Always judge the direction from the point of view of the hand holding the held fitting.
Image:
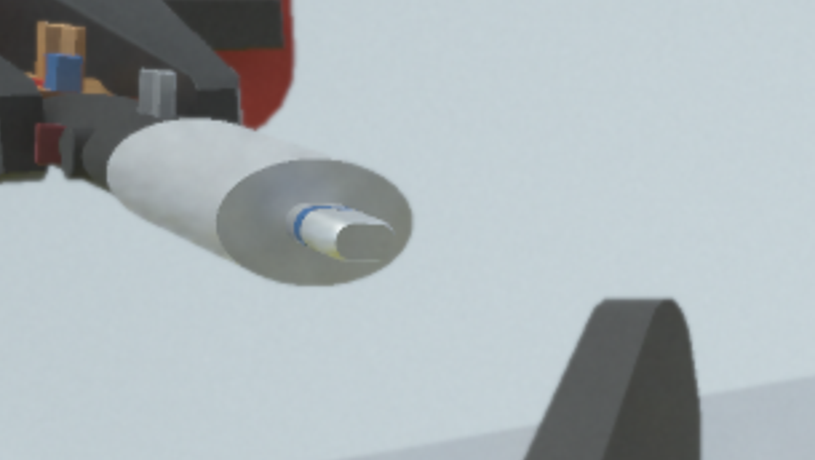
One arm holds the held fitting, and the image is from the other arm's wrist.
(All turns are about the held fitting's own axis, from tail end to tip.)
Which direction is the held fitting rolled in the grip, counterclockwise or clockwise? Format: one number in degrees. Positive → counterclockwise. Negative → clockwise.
+7
